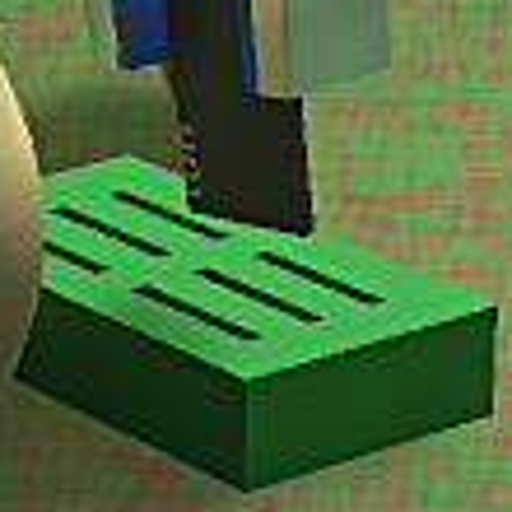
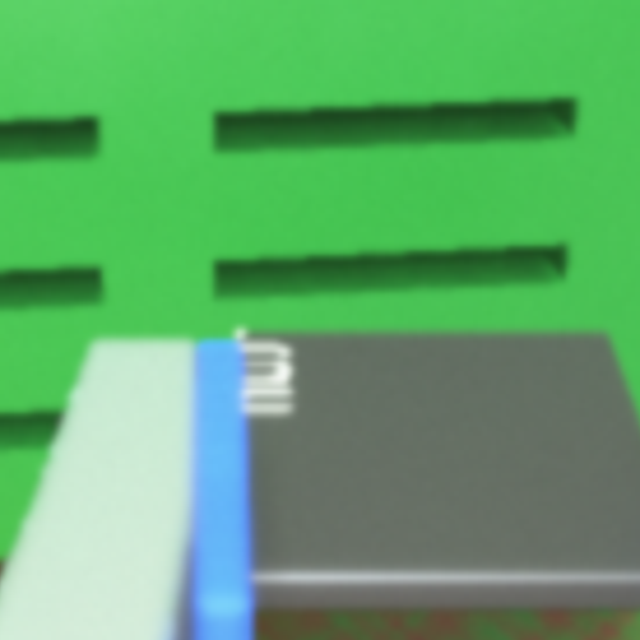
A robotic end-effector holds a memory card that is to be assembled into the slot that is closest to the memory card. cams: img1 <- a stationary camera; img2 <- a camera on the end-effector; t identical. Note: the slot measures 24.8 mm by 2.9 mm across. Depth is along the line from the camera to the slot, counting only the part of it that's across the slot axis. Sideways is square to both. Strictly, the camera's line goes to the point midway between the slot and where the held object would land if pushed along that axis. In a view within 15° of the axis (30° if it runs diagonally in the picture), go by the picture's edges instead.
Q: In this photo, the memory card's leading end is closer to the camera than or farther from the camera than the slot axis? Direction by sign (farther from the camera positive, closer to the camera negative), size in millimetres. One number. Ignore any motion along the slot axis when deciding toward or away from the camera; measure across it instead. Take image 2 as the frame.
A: 1.0

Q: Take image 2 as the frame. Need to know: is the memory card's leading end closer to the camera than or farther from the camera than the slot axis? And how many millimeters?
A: 1.0 mm farther

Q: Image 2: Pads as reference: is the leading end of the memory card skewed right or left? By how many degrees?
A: 0 deg

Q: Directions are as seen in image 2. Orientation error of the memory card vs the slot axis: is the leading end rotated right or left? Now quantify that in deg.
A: 8 deg right

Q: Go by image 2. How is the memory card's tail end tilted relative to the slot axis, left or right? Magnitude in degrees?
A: 8 deg left
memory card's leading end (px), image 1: (250, 223)
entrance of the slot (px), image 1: (257, 295)
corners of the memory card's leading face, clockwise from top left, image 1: (188, 212), (200, 208), (315, 233), (302, 238)
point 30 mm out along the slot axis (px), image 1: (260, 77)
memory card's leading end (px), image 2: (421, 344)
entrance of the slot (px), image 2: (391, 272)
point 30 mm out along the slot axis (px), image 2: (496, 451)
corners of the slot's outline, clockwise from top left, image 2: (213, 260), (568, 244), (566, 283), (213, 300)
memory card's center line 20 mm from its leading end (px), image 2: (449, 487)
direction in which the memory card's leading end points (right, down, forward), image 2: [0.00, -0.44, 0.90]
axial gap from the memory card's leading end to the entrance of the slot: 10.3 mm
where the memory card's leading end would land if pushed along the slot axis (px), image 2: (390, 288)
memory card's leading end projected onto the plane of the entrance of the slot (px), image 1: (249, 297)
